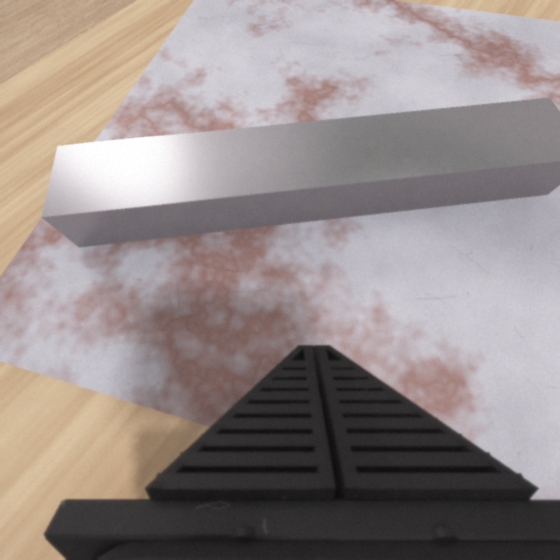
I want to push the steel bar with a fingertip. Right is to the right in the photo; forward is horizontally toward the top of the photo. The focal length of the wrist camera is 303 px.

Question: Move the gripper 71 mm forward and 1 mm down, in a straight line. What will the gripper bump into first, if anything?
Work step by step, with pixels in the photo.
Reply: Path of the gripper's tip: [313, 356] to [305, 190]
Height above the table: 11 mm to 10 mm
After 59 mm, a finger hits the steel bar at [294, 201].
Answer: The steel bar

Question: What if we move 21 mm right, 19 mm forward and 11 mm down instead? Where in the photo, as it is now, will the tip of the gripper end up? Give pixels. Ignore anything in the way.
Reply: [362, 312]

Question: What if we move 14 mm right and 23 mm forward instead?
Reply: [348, 293]
